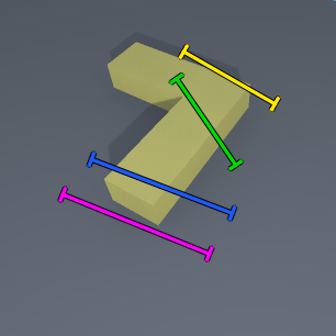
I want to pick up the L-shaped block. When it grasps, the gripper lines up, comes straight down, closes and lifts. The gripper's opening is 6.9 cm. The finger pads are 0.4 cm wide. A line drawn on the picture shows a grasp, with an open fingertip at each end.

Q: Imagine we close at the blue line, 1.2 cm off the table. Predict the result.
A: It's held firmly, and lifts cleanly.
